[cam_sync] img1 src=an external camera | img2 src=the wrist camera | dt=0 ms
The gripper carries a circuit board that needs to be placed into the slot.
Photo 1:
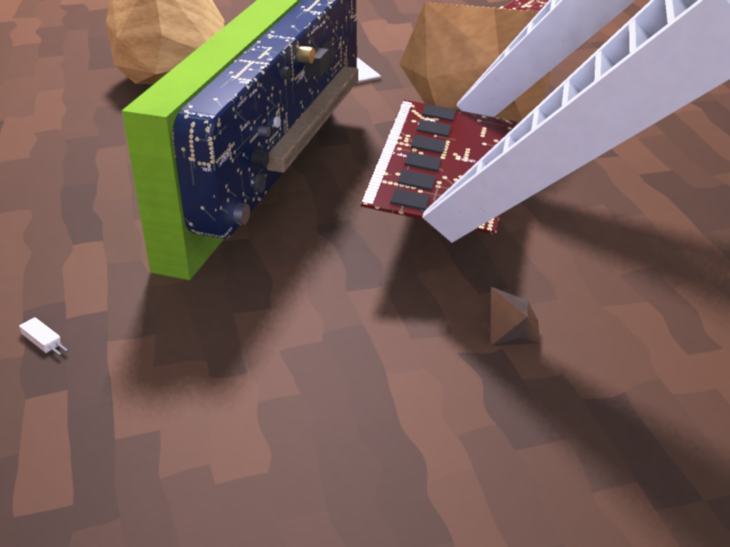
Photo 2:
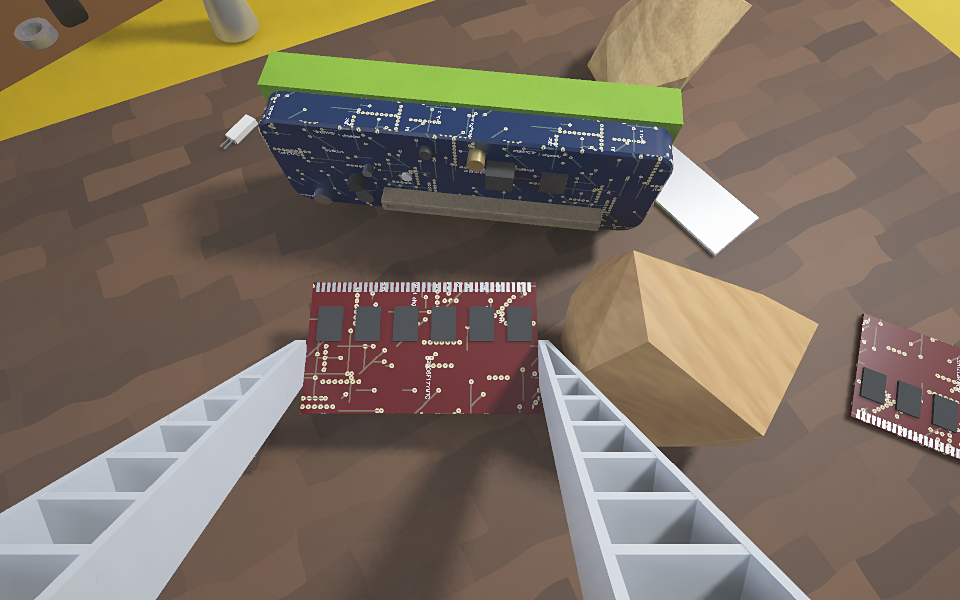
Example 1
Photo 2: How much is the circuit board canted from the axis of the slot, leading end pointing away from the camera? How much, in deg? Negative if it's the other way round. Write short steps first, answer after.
If it were straight, the circuit board would be seen about 67° from end-on
It's seen about 73° from end-on
Its back end leans 73 - 67 = 6° away from the camera, so its leading end points towards the camera
=> -6
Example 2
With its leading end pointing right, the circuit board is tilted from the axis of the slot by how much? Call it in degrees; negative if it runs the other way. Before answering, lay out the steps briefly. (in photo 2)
Leading end at (424, 282)
30 mm back along its center line: (422, 360)
If it were straight, that would be at (411, 358)
The difference has a component of 10.2 px right
At about 2.79 px/mm, that's 10.2 / 2.79 = 3.7 mm
Its back end leans asin(3.7 / 30) = 7° that way, so its leading end points left
=> -7
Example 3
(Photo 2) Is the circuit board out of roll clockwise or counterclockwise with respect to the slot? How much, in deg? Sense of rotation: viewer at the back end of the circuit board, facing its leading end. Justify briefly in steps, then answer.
Across its leading end, its midline runs from (319, 282) to (530, 282)
Matched to the slot, that would run from (319, 282) to (530, 282)
So it's rolled about 0°
=> 0°
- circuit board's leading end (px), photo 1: (383, 148)
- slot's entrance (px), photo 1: (324, 116)
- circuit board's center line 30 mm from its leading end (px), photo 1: (459, 163)
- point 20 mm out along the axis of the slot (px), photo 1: (370, 122)
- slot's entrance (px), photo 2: (490, 216)
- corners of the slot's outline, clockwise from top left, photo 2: (389, 204), (592, 225), (591, 228), (390, 208)
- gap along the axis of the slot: 32.6 mm
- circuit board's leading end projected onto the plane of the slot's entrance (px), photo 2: (437, 210)
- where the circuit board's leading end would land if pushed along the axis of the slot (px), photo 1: (305, 137)
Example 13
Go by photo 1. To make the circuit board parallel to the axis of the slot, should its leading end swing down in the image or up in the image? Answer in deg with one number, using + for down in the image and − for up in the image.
3
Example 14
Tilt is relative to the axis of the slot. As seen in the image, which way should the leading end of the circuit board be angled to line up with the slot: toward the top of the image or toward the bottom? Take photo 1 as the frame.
bottom
